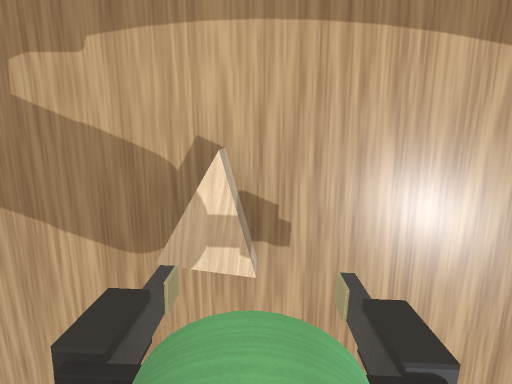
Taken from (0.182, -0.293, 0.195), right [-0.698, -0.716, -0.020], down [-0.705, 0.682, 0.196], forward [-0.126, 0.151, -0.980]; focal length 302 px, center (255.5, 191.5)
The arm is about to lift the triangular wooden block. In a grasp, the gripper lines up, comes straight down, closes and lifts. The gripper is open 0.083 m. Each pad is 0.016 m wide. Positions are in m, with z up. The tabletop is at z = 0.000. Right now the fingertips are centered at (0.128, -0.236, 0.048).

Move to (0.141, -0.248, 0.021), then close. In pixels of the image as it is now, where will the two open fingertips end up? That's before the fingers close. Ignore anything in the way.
(188, 231) and (324, 236)

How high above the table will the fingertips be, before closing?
0.021 m

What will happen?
A finger hits the triangular wooden block on the way in.

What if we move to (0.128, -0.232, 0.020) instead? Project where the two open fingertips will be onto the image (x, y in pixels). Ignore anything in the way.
(187, 261) and (319, 267)

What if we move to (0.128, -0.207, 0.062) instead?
(131, 330) and (298, 337)

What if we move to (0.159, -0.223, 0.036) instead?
(128, 246) and (275, 252)

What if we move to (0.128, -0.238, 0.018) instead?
(194, 254) and (326, 259)

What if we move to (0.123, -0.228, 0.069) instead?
(161, 318) and (339, 325)

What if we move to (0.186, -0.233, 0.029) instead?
(109, 198) and (254, 203)
